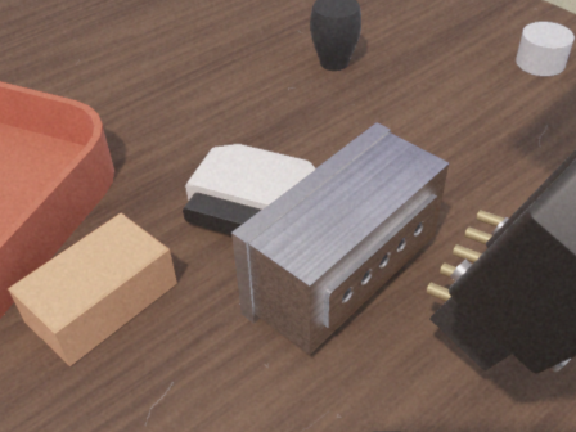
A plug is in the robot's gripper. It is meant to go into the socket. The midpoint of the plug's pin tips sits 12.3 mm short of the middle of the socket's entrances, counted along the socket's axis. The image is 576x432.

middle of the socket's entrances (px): (384, 260)
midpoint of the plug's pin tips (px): (455, 249)
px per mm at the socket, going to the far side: 1.3
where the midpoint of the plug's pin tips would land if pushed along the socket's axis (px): (418, 228)
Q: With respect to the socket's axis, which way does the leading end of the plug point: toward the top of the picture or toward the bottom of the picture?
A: down
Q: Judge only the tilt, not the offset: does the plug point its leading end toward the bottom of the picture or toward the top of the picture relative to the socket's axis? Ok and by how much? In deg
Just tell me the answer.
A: 9° down
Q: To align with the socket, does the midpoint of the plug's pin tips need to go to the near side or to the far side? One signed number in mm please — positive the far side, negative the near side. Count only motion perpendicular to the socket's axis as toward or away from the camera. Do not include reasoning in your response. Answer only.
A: -9
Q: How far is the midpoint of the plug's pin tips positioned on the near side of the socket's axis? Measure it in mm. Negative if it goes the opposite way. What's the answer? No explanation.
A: -9
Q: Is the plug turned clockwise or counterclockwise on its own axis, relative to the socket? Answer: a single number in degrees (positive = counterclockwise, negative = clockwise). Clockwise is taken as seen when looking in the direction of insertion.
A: 0
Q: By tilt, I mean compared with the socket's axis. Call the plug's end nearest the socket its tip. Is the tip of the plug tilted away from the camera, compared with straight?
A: No
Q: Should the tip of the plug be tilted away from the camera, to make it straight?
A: Yes
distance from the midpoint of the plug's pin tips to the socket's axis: 15 mm
